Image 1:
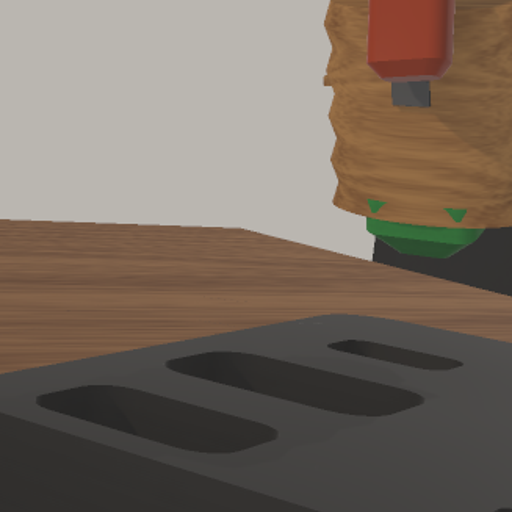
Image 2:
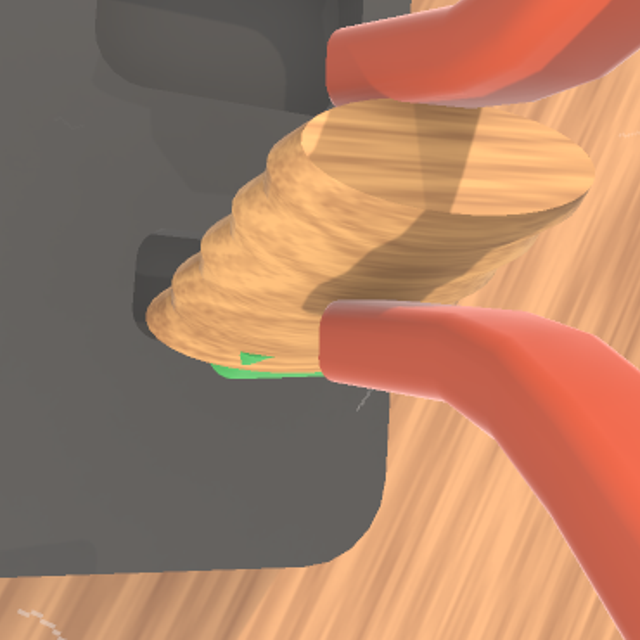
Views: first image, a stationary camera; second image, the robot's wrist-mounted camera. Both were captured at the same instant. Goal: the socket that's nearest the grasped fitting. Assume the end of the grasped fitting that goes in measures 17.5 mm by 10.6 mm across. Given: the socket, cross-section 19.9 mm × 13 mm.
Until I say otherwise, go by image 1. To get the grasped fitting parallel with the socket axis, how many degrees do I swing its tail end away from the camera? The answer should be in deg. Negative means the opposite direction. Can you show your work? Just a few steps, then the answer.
If it were straight, the grasped fitting would be seen about 84° from end-on
It's seen about 64° from end-on
Its tail end leans 84 - 64 = 20° nearer to the camera, so its leading end points further from the camera
Answer: 20
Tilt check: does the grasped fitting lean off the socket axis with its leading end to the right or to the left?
right
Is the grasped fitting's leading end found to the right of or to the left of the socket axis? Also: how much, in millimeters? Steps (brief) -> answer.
Leading end at (427, 249), socket at (394, 354)
Gap along the axis ≈ 16.6 mm
Pushed straight in, it lands at (412, 350)
Its miss has a component of 17.8 px to the right
Scale that way ≈ 6.5 px/mm
Offset = 17.8 / 6.5 = 2.7 mm
Answer: right, 2.7 mm
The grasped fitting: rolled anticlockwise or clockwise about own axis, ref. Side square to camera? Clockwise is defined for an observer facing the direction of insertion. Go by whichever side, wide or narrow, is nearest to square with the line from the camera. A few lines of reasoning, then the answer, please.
Across its leading end, its midline runs from (402, 246) to (452, 252)
Square to the camera, that would run from (401, 250) to (454, 248)
So it's rolled about 20° clockwise
Answer: clockwise
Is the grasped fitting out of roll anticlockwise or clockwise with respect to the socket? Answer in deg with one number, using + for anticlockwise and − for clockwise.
5
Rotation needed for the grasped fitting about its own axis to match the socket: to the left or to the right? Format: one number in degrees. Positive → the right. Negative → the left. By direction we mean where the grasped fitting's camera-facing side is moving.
-5
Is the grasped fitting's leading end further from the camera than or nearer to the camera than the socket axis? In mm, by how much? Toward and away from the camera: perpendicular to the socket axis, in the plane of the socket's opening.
further, 6.2 mm
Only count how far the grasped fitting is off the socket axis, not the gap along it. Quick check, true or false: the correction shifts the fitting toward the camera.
True
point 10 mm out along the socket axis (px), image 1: (403, 292)
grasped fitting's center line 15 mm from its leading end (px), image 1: (426, 162)
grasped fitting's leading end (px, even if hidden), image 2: (267, 344)
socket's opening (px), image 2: (217, 289)
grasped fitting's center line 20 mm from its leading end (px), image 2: (349, 264)
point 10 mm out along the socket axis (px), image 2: (249, 284)
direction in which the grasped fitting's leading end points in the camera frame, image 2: [-0.51, 0.45, 0.73]
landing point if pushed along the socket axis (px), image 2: (211, 346)
